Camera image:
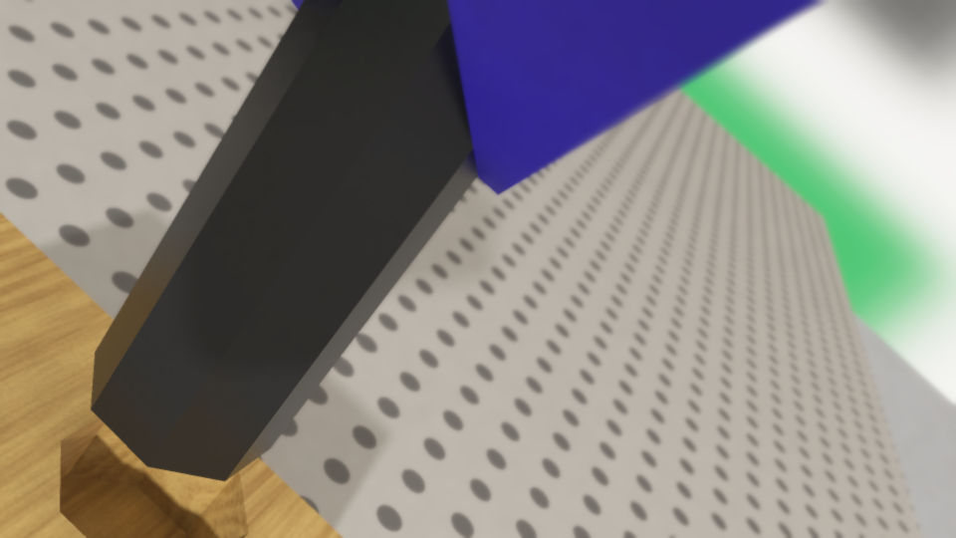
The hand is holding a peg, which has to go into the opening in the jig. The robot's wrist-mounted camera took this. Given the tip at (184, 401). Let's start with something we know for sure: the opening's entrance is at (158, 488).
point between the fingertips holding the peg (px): (413, 104)
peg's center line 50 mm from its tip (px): (333, 182)
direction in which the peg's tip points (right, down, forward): [-0.57, 0.71, 0.40]

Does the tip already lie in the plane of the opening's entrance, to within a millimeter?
no
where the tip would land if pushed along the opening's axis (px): (147, 449)
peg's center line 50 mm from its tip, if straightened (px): (344, 192)

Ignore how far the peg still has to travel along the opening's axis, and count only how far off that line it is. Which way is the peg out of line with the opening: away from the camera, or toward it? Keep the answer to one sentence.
It is out of line away from the camera.

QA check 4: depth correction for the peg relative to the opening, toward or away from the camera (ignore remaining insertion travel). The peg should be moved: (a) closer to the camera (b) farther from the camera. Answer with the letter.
a

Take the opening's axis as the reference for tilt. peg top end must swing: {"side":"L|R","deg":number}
{"side":"R","deg":2.6}

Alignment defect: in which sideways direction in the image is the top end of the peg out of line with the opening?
Left
